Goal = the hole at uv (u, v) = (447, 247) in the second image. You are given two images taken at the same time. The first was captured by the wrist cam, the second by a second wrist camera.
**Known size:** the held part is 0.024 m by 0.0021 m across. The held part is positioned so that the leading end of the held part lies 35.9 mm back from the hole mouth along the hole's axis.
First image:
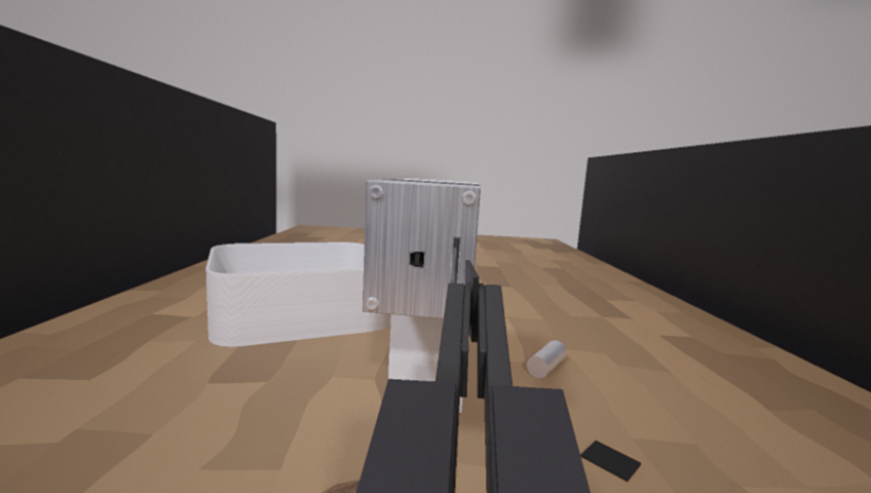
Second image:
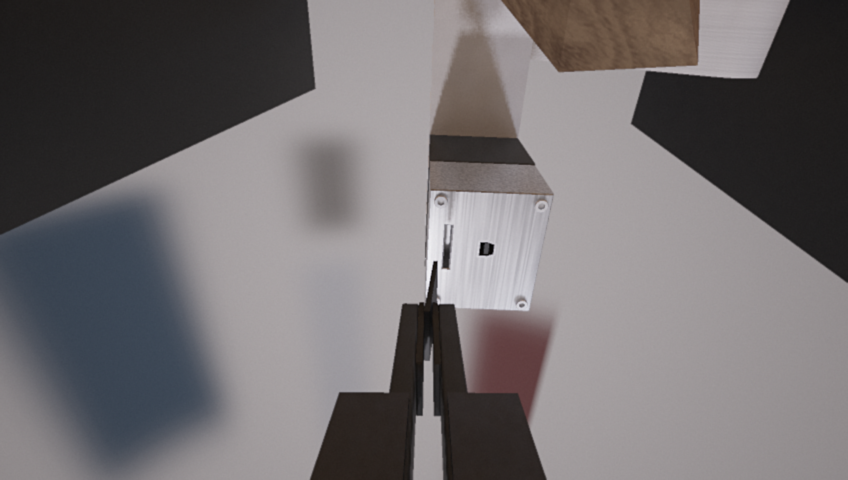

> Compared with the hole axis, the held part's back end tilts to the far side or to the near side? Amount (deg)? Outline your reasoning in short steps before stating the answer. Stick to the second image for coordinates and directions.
If it were straight, the held part would be seen about 36° from end-on
It's seen about 37° from end-on
Its back end leans 37 - 36 = 1° to the far side, so its leading end points to the near side
=> Far side, 1°

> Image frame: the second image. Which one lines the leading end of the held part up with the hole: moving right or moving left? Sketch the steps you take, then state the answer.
Leading end at (435, 283), hole at (447, 247)
Gap along the axis ≈ 35.9 mm
Pushed straight in, it lands at (434, 241)
Its miss has a component of 12.3 px left
Scale that way ≈ 1.99 px/mm
Offset = 12.3 / 1.99 = 6.2 mm
=> Right

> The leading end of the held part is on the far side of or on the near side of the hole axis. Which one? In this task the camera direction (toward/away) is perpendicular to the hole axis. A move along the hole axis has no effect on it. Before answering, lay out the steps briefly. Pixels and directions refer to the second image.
Leading end at (435, 283), hole at (447, 247)
Gap along the axis ≈ 35.9 mm
Pushed straight in, it lands at (434, 241)
Its miss has a component of 6.6 px to the near side
Scale that way ≈ 1.71 px/mm
Offset = 6.6 / 1.71 = 3.9 mm
=> Near side

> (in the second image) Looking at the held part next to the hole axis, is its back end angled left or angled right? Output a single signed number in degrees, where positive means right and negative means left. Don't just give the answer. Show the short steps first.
Leading end at (435, 283)
30 mm back along its center line: (427, 333)
If it were straight, that would be at (436, 333)
The difference has a component of 8.5 px left
At about 2.78 px/mm, that's 8.5 / 2.78 = 3.1 mm
Its back end leans asin(3.1 / 30) = 6° that way, so its leading end points right
=> -6
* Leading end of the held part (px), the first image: (466, 287)
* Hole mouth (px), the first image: (455, 262)
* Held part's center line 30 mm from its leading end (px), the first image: (474, 308)
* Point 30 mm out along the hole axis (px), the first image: (452, 275)
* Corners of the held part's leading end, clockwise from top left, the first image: (465, 259), (470, 260), (468, 314), (463, 314)
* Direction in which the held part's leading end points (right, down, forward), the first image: [-0.02, -0.16, 0.99]
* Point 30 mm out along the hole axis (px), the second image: (449, 282)
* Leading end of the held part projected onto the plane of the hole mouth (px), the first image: (467, 269)
